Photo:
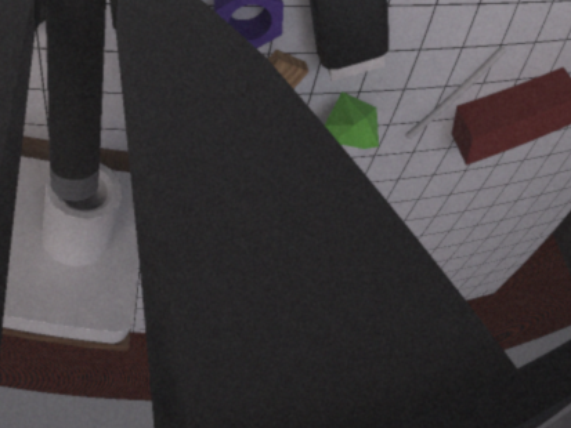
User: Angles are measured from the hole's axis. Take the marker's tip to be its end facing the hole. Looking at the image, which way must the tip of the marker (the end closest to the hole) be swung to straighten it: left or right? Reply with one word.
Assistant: left
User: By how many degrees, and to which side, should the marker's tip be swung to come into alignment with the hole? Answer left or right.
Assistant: 6 degrees, left
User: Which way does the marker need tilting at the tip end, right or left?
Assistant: Left
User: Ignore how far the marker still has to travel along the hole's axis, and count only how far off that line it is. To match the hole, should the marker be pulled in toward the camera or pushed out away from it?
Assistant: Pushed out
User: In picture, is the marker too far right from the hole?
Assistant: No
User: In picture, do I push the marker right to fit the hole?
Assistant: Yes
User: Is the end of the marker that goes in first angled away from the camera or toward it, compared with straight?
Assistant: toward
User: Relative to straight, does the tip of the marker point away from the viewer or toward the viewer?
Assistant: toward
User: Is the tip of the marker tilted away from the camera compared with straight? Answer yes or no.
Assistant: no
